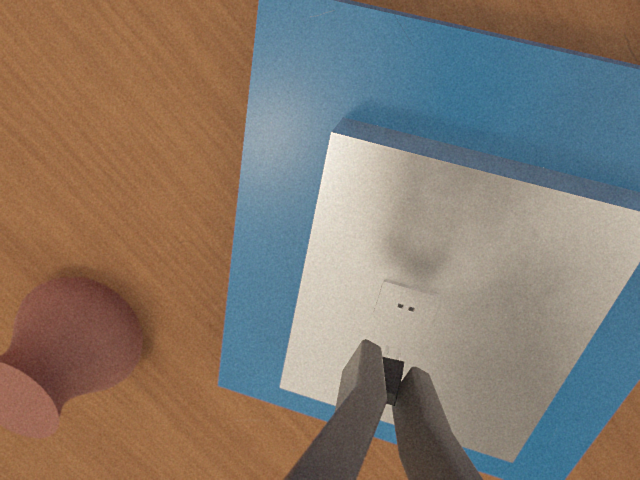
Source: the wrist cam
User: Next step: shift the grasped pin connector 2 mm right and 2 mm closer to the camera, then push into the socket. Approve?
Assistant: Not yet. Swing the grasped pin connector's back end 4.9 degrees right, pivoting on its leading end. Roll it 10.3 degrees clockwise, as seen from its back end. Then make that move, and guide it straight in.

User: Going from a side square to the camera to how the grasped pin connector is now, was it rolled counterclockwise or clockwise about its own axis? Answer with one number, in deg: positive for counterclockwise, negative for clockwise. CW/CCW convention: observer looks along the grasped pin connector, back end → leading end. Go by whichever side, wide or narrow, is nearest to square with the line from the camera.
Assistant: +7.7

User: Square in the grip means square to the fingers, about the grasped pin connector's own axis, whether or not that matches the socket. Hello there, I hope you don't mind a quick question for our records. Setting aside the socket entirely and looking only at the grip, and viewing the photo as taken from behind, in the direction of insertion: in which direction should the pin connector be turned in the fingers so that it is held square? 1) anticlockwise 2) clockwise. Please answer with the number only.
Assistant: 2

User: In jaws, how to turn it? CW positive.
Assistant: +27.4°
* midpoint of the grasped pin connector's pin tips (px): (393, 348)
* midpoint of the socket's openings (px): (405, 308)
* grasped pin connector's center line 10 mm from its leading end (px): (387, 371)
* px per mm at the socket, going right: 3.2
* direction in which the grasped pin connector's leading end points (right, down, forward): [0.31, -0.44, 0.84]
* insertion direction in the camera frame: [0.23, -0.46, 0.86]

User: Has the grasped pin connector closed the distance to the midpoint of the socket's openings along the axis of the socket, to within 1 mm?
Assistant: no
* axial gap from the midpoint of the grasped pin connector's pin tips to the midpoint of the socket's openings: 17 mm
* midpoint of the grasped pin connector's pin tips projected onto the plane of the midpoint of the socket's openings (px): (399, 312)
